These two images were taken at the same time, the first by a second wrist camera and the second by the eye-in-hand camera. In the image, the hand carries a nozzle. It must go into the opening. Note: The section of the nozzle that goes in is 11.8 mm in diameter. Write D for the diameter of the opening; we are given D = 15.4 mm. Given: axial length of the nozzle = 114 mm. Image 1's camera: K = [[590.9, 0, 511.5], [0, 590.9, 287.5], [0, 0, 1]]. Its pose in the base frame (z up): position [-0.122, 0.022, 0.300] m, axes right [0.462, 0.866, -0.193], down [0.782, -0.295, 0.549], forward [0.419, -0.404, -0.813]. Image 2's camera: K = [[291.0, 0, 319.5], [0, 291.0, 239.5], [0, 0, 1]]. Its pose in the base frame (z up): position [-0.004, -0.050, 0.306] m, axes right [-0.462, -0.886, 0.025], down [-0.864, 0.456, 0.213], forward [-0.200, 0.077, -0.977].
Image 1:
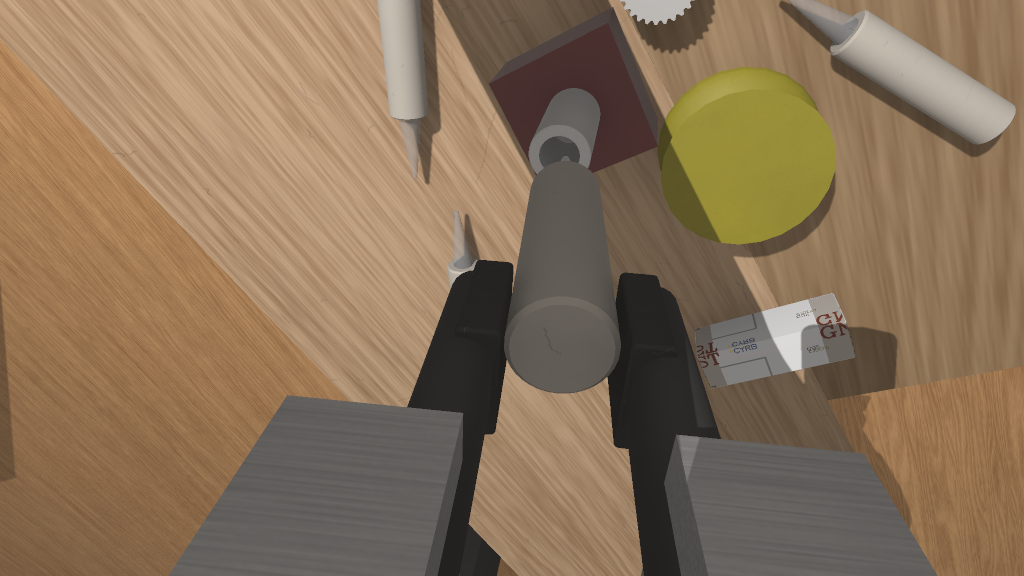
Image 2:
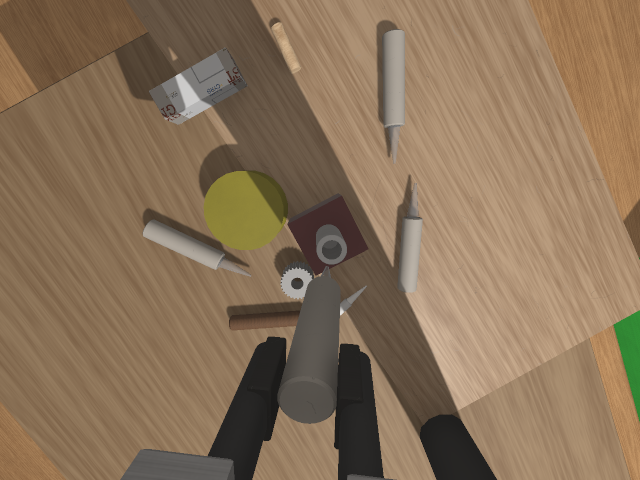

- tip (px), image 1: [565, 159]
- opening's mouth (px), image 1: [559, 156]
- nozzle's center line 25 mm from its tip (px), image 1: [565, 182]
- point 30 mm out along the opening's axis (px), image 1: [547, 188]
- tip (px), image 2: [327, 267]
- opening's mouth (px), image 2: [331, 249]
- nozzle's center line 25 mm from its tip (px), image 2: [324, 283]
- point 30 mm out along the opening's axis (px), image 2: [334, 261]
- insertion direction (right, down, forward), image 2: [-0.02, -0.21, 0.98]
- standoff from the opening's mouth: 21.1 mm
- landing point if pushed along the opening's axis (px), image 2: [325, 259]
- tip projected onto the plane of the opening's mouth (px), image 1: [572, 137]
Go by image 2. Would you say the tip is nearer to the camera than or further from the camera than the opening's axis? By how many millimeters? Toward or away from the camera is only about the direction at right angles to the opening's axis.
6.2 mm further
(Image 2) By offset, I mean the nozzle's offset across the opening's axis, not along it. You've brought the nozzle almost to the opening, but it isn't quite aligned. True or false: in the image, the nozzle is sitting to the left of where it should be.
True
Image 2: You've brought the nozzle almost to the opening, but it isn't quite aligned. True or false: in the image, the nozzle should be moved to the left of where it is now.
False
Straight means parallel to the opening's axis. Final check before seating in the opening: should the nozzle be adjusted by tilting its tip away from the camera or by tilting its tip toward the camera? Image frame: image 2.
It should be adjusted by tilting its tip 4° away from the camera.
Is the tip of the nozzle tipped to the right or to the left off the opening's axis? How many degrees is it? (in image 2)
7° right
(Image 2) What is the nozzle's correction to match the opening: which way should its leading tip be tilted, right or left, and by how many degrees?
Left, 7 degrees
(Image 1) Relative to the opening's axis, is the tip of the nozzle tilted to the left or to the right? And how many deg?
5° left
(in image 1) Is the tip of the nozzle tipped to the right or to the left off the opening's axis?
left
